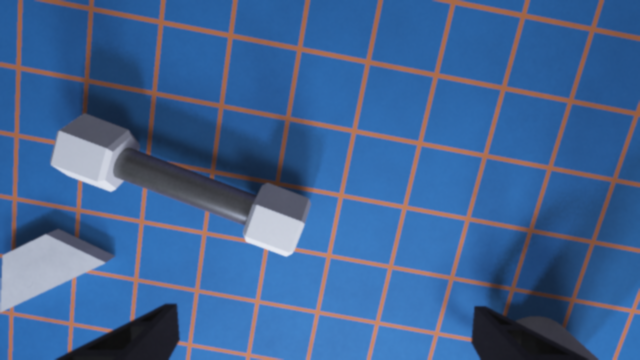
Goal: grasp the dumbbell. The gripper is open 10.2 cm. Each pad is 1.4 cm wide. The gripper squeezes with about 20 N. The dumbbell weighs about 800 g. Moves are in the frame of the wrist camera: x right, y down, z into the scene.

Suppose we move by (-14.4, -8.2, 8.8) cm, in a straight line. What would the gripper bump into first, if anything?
Nothing
